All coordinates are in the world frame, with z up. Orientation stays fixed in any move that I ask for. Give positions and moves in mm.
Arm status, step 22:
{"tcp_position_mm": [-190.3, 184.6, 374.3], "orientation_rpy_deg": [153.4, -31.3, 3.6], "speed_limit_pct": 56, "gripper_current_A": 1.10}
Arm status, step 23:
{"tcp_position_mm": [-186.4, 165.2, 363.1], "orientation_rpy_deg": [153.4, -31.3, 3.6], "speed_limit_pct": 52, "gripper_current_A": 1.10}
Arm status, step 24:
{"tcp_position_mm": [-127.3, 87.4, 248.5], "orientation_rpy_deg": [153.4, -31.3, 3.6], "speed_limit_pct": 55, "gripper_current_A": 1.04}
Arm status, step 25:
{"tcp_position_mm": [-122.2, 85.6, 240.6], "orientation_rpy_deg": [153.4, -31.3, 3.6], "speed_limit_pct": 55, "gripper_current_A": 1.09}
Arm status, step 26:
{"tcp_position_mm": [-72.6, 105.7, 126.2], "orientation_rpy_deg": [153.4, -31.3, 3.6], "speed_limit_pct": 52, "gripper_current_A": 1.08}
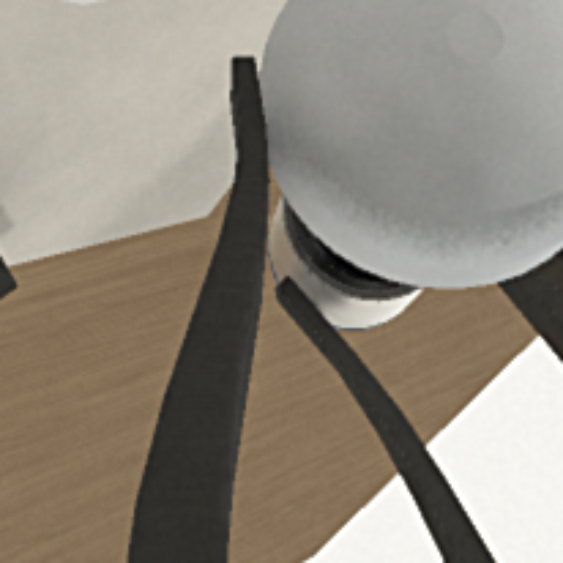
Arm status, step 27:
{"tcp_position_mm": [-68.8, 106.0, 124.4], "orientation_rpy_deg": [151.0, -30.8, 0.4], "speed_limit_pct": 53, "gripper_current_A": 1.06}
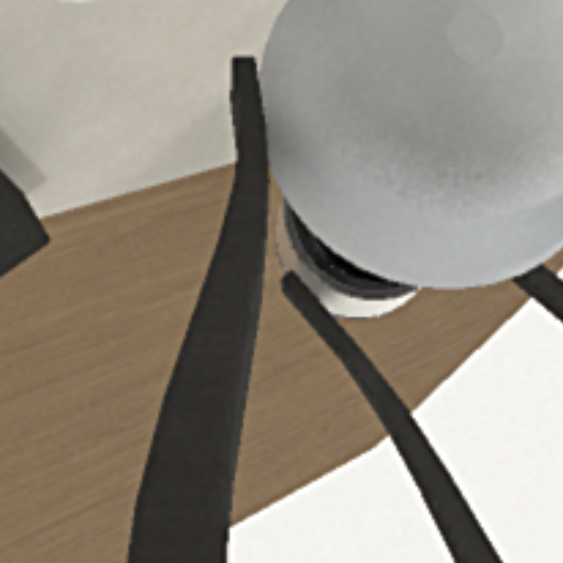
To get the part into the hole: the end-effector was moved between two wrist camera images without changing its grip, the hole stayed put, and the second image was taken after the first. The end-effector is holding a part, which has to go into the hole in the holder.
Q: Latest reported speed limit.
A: 53%
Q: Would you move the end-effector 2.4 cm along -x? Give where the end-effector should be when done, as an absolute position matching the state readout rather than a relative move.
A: [-92.8, 106.0, 124.4]
